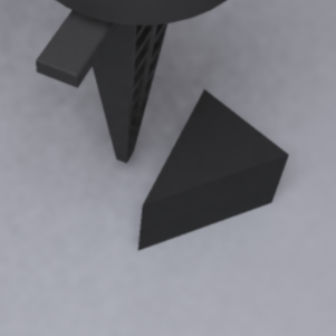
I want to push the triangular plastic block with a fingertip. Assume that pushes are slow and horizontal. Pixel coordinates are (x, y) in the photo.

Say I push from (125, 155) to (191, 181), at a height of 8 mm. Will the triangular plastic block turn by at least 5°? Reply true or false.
false
